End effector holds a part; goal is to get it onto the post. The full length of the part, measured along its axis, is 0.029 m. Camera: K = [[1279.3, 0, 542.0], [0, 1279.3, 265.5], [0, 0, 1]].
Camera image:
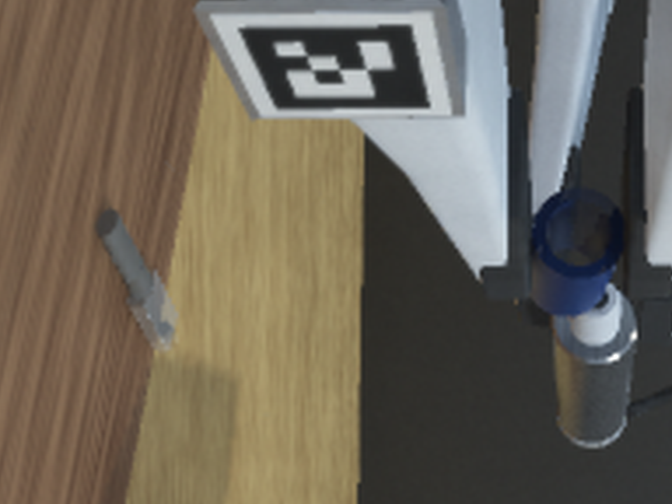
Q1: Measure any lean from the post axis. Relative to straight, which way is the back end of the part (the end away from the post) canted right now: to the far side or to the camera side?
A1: Camera side
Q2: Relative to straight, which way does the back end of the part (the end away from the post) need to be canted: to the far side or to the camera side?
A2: Far side
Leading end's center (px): (566, 277)
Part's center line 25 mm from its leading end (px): (577, 239)
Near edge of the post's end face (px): (595, 317)
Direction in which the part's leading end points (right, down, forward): [-0.05, 0.23, 0.97]
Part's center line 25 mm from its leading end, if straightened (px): (564, 217)
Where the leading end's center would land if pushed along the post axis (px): (567, 300)
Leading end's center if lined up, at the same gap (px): (596, 274)
